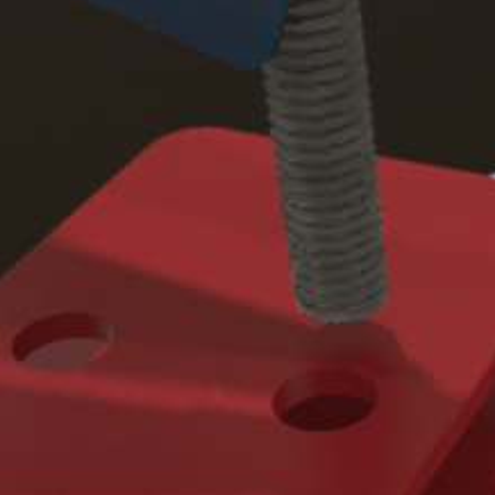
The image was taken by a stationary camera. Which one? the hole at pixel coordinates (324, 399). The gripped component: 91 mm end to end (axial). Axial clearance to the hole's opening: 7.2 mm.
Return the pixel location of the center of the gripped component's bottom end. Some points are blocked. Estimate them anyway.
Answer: (342, 299)
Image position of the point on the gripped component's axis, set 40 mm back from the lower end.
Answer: (315, 74)
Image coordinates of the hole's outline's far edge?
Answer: (321, 369)
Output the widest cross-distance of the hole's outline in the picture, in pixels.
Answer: 106 px
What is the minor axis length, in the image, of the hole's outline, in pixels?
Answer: 62 px
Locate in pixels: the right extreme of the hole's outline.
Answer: (377, 393)
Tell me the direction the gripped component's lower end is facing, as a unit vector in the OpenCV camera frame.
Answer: [0.02, 0.73, 0.68]
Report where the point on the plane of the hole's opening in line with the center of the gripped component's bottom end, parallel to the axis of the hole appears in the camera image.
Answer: (346, 334)
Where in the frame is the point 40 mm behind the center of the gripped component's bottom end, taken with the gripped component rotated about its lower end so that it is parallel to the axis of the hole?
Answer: (315, 73)
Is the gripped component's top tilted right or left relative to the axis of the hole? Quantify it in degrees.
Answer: left, 0.1°
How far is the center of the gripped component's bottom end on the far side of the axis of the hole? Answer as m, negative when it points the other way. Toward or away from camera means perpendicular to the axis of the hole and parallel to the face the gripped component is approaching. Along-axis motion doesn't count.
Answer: 0.0177
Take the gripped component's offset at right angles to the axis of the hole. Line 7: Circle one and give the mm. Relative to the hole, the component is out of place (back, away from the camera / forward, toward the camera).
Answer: Back, away from the camera, 17.7 mm
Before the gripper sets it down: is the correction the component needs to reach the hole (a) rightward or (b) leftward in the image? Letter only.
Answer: b
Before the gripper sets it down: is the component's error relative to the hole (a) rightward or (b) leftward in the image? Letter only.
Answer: a
